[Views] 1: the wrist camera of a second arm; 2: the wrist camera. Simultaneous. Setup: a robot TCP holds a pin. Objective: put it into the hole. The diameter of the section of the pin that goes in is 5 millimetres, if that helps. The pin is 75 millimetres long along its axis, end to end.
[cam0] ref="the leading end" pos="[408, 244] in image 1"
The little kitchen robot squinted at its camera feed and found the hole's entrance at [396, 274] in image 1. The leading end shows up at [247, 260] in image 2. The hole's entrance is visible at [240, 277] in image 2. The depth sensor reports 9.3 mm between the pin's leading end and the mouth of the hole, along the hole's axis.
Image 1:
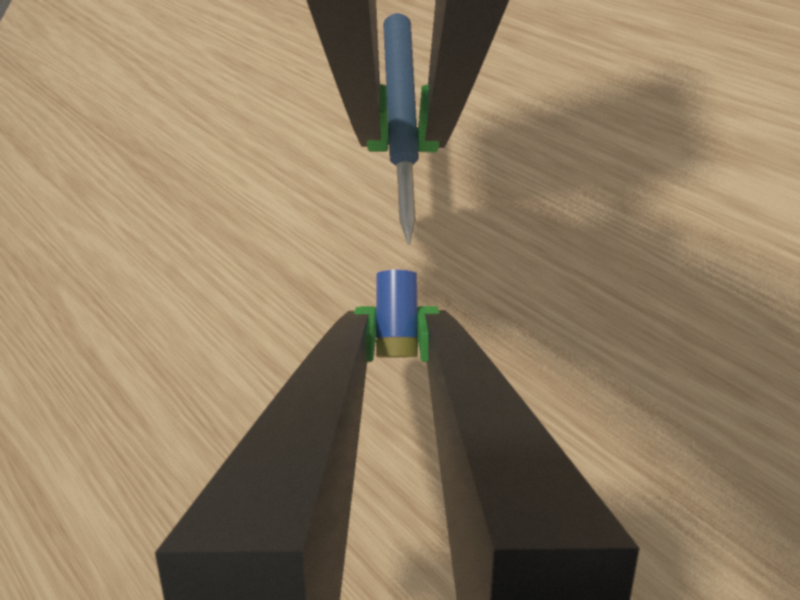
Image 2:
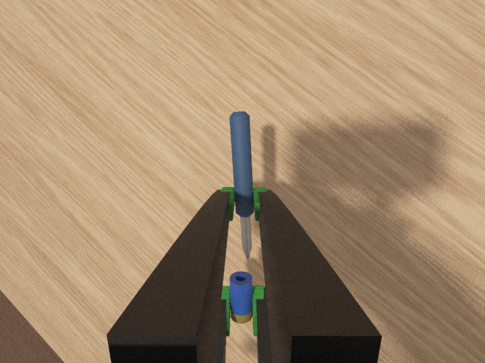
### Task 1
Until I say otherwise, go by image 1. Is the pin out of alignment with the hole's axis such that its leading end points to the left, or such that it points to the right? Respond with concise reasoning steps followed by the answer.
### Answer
Leading end at [408, 244]
50 mm back along its center line: [400, 90]
If it were straight, that would be at [407, 90]
The difference has a component of 6.6 px to the left
At about 3.18 px/mm, that's 6.6 / 3.18 = 2.1 mm
Its rear end leans asin(2.1 / 50) = 2° that way, so its leading end points to the right
Answer: right
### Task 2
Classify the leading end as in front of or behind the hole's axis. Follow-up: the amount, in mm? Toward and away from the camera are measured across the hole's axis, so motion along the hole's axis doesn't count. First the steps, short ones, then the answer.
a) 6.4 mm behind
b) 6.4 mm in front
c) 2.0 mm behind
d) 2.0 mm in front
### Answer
Image 1: leading end at [408, 244], hole at [396, 274]
Image 2: leading end at [247, 260], hole at [240, 277]
Let g be the gap along the axis, d the offset away from image 1's camera, and s the offset to the right in image 1
s ≈ 3.6 mm
In image 1 it looks 8.7 mm out along the axis: 0.98 g - 0.21 d = 8.7
In image 2 it looks 8.7 mm out along the axis: 0.82 g + 0.58 d - 0.02 s = 8.7
Solving: g = 9.3 mm, d = 2.0 mm
Answer: c
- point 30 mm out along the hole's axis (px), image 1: [396, 176]
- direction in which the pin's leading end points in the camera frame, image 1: [0.05, 0.99, -0.15]
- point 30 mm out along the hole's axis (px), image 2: [239, 225]
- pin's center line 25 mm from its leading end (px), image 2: [245, 215]
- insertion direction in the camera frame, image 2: [0.01, 0.96, 0.27]
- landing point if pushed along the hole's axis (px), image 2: [247, 275]
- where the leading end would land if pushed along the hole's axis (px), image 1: [409, 275]
